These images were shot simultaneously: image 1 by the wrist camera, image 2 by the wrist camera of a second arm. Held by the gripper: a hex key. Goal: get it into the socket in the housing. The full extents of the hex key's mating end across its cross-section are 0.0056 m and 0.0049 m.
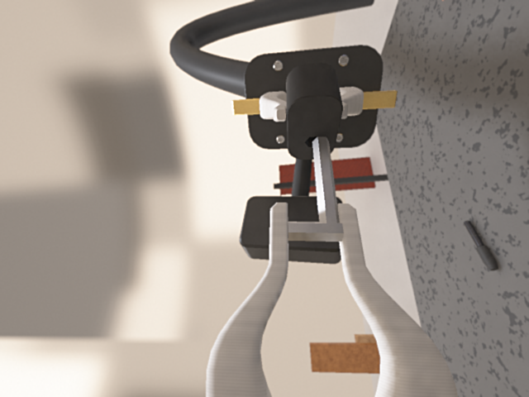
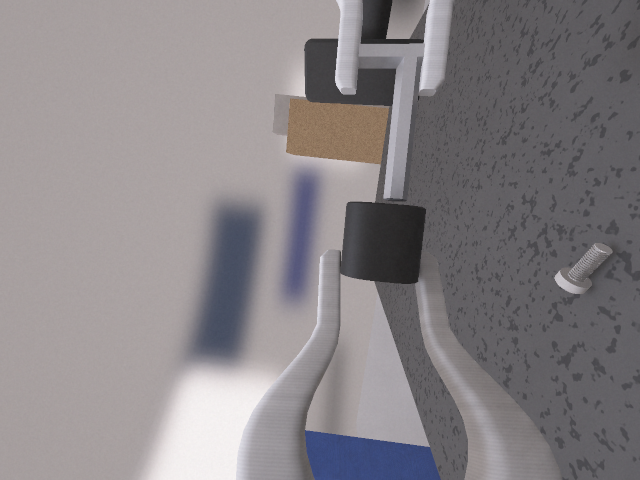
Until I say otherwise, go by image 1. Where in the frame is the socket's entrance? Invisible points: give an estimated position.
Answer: (313, 142)

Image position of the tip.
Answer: (320, 141)

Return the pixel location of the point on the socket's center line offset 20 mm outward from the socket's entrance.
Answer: (317, 189)

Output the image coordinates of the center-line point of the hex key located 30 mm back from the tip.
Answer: (329, 220)

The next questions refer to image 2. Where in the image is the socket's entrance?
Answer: (385, 206)

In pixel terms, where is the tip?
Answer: (395, 200)

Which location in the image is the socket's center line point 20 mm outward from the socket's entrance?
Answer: (394, 119)

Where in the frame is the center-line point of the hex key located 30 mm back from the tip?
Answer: (408, 71)

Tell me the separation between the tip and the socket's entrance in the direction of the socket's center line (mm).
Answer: 2 mm

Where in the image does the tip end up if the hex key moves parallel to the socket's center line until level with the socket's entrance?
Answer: (394, 207)

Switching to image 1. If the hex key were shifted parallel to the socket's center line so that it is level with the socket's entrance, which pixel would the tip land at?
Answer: (320, 137)

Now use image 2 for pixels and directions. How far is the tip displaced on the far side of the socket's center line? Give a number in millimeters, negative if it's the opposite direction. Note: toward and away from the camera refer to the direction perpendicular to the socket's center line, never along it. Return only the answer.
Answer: 2

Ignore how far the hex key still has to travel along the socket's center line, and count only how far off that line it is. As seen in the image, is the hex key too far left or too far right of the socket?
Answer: Too far right

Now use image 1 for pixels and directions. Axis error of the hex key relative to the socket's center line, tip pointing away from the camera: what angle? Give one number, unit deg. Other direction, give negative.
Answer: 0
